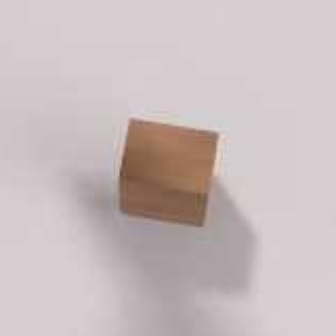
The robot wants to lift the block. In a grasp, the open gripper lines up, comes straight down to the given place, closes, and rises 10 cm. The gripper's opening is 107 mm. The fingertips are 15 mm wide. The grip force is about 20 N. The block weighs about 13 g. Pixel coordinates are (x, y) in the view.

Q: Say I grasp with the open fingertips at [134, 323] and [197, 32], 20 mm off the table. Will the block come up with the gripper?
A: Yes.
